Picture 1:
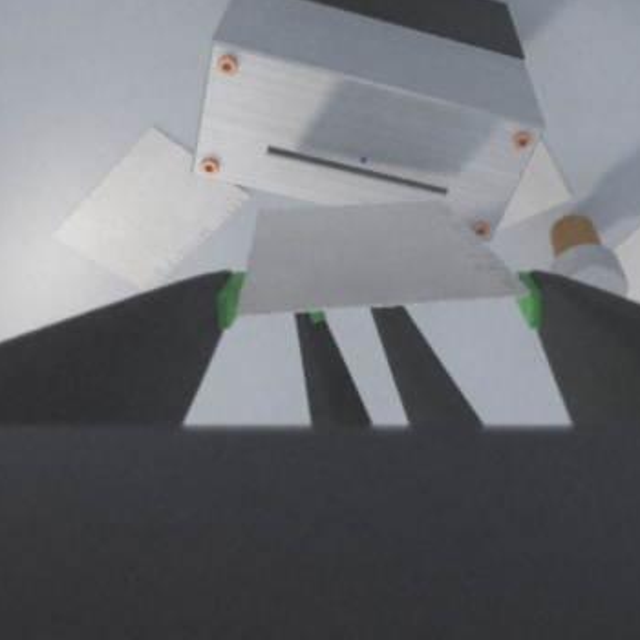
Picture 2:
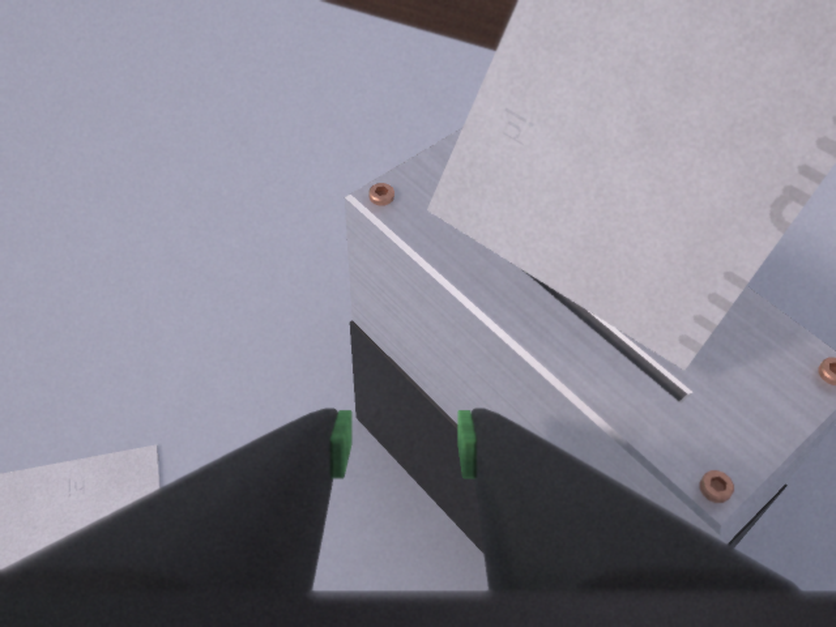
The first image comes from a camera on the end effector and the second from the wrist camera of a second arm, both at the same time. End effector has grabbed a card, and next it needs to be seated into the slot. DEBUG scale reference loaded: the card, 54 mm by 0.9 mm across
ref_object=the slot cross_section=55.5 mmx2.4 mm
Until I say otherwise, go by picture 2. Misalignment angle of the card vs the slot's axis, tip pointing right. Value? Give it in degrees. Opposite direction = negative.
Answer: -14

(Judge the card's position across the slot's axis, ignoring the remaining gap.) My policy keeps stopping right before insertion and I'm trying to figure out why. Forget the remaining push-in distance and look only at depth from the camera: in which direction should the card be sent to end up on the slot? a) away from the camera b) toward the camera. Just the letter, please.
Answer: a

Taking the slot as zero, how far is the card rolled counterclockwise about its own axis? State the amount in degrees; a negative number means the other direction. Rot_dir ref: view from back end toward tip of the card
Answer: 16

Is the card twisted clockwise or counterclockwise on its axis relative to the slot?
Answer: counterclockwise

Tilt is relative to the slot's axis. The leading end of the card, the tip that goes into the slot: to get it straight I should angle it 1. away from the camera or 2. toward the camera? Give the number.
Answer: 1

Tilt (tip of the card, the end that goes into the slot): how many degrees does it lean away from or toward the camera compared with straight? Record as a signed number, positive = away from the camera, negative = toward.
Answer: -22°
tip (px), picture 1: [352, 206]
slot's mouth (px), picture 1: [359, 172]
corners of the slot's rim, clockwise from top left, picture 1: [269, 147], [448, 190], [445, 196], [267, 153]
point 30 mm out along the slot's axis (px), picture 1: [355, 235]
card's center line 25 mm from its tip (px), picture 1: [359, 225]
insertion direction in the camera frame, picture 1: [0.00, -0.58, 0.81]
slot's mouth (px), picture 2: [568, 299]
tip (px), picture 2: [551, 287]
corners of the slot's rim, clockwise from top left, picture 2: [464, 219], [473, 213], [688, 392], [679, 399]
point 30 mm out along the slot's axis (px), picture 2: [599, 188]
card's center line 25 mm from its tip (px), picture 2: [618, 168]
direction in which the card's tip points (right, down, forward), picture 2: [-0.35, 0.76, 0.55]
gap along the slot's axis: 8.9 mm
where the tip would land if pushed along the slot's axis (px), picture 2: [544, 316]
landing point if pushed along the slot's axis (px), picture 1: [353, 188]
